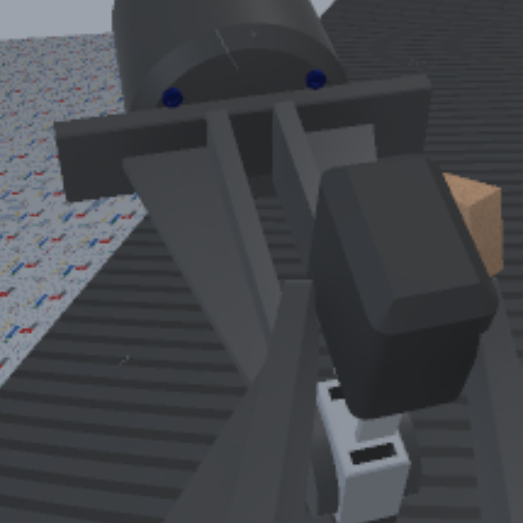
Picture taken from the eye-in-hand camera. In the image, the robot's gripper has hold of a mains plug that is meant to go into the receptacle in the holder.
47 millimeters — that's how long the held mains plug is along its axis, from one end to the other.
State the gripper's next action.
Tilt the mains plug's rear end 3° left and 4° to the far side, pivoting on its tip. Move the mains plug 1.7 mm to the near side. Then guide it straight in.

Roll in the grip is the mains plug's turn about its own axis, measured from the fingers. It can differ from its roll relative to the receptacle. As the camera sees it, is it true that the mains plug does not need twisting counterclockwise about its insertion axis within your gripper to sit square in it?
Yes

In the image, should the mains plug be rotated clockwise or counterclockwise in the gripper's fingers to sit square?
clockwise

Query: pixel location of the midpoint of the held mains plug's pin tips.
x=363, y=402

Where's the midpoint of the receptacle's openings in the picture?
x=361, y=421

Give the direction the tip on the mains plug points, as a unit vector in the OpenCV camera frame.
[-0.13, 0.70, 0.70]

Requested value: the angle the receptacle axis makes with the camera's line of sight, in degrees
32

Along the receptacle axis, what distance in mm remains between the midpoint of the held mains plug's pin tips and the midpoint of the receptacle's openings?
3.2 mm

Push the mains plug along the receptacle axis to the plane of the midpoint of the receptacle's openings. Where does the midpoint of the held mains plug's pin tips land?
x=361, y=412
